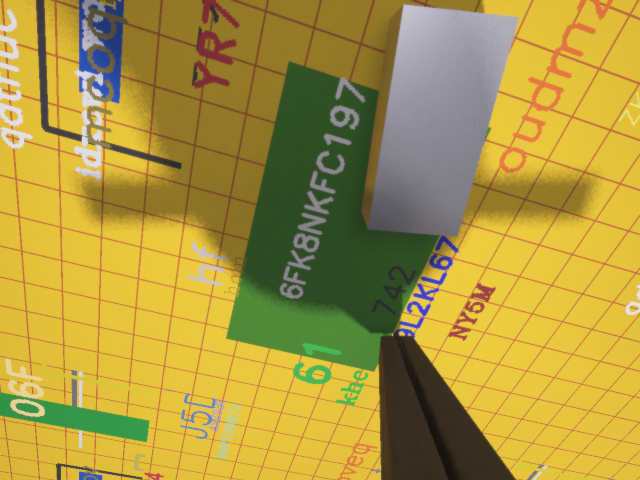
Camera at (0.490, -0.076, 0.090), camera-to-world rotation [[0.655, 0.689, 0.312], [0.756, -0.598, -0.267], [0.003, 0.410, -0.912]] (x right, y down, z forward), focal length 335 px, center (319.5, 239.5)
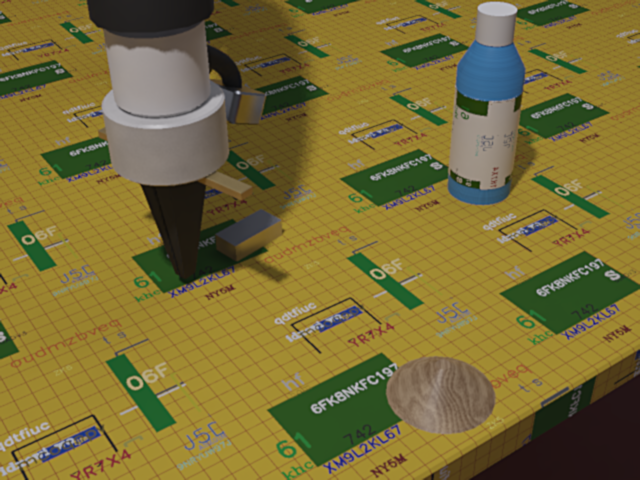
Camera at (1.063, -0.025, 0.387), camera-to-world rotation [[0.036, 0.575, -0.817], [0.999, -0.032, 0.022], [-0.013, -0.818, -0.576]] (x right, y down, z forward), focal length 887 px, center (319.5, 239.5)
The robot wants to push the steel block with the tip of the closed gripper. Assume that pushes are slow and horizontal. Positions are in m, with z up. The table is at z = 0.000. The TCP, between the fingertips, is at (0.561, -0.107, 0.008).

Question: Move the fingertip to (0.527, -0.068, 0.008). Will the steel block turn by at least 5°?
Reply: Yes.
